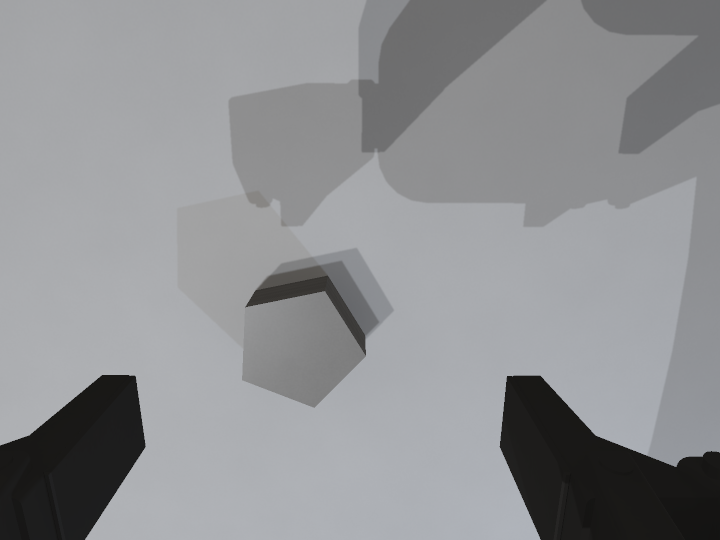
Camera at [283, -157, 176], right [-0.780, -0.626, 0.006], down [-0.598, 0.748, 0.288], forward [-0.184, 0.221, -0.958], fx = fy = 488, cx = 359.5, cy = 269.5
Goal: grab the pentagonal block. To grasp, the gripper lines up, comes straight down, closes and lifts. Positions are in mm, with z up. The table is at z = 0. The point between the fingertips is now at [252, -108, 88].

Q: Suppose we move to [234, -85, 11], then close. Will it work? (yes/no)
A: yes
